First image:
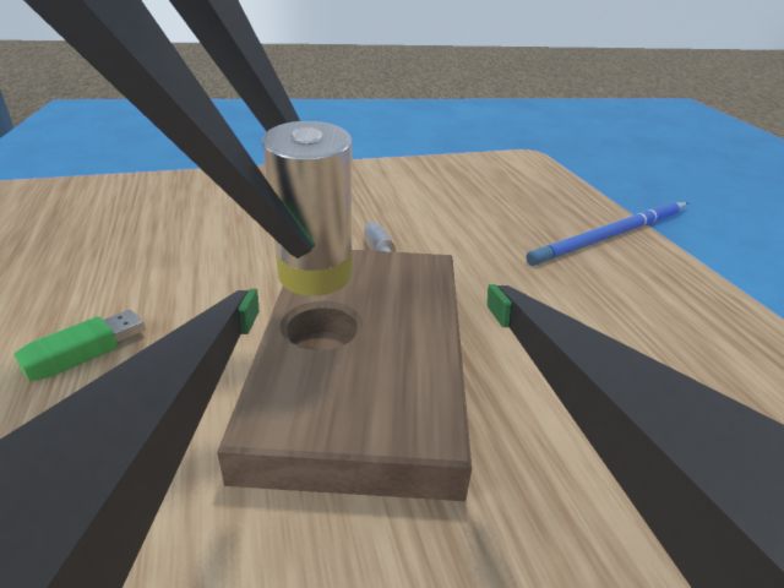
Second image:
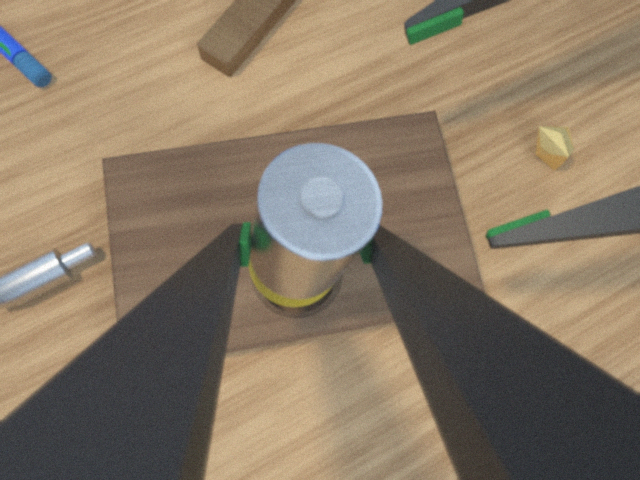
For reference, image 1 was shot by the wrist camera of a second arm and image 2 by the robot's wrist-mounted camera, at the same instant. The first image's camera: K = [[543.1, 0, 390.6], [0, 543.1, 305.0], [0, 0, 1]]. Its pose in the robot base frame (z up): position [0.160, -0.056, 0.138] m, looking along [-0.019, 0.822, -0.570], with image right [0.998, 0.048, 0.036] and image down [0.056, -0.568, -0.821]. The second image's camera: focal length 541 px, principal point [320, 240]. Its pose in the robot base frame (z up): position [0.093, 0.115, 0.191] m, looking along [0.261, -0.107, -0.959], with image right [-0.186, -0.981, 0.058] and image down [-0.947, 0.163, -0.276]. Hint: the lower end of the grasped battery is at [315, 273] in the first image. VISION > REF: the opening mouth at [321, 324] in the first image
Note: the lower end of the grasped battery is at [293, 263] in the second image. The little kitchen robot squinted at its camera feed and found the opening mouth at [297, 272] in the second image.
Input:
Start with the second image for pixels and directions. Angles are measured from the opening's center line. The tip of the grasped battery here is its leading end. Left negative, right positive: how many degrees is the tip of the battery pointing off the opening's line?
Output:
-6°
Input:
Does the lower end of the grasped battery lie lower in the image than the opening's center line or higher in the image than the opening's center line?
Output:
Lower
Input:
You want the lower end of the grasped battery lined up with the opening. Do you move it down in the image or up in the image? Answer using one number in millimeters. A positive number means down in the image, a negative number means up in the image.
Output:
-2.1
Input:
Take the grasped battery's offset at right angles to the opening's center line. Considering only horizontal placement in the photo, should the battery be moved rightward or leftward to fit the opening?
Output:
It should be moved rightward.
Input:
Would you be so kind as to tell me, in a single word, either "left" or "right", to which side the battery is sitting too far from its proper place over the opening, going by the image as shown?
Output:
left
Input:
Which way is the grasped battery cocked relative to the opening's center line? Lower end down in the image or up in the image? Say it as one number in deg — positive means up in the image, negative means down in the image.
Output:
-2
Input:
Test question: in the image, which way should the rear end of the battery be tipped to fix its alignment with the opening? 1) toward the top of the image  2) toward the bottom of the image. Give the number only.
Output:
2
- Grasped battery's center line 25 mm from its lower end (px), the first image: [311, 211]
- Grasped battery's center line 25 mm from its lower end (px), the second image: [304, 236]
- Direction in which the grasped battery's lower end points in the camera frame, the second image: [-0.16, 0.30, 0.94]
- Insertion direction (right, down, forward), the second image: [-0.06, 0.28, 0.96]
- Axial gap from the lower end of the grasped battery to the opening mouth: 21.0 mm
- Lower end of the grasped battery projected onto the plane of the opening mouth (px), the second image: [292, 278]
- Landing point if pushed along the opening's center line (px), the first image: [317, 320]
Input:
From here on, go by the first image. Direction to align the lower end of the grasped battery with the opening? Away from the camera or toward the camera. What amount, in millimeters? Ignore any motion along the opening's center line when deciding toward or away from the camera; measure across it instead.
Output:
Toward, 2.1 mm
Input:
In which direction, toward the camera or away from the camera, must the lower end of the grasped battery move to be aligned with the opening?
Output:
Toward
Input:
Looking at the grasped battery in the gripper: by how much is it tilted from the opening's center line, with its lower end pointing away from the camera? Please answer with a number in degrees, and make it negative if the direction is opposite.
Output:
6
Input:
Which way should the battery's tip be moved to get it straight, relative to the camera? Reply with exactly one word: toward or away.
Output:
toward
